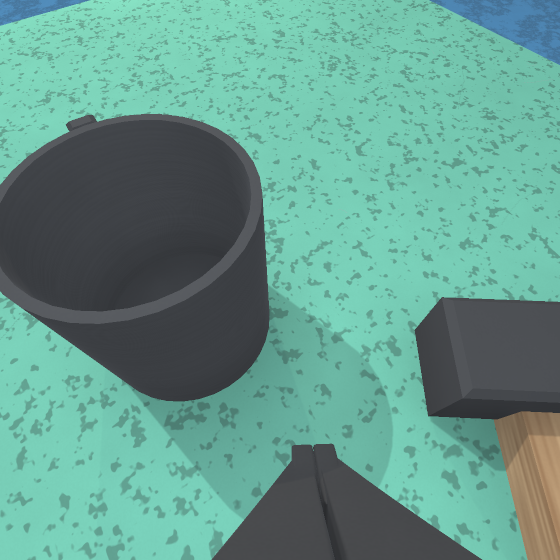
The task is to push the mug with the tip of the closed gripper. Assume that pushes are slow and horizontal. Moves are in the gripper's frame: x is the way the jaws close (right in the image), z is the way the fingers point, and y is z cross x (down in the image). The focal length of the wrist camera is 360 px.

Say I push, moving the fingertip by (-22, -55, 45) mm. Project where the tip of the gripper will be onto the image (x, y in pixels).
(242, 258)

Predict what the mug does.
It slides, and turns counterclockwise by about 15° (seen from above).
